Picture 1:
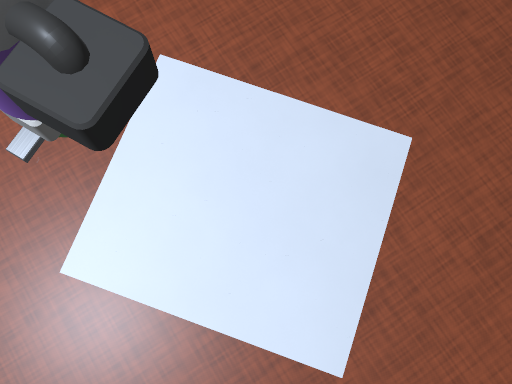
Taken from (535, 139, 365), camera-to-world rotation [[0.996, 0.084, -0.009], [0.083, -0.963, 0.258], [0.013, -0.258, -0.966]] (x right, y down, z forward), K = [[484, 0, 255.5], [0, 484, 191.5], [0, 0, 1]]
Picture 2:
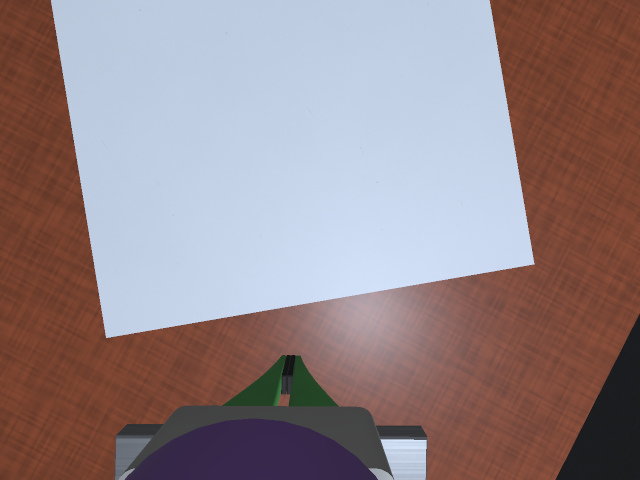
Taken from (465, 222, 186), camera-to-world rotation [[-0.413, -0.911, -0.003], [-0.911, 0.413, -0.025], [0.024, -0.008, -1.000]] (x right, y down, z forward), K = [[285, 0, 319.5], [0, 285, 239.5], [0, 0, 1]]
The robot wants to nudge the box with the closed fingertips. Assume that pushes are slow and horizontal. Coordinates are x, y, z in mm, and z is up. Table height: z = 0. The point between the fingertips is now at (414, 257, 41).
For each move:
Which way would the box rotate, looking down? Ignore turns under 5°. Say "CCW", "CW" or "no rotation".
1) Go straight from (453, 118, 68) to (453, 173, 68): CW
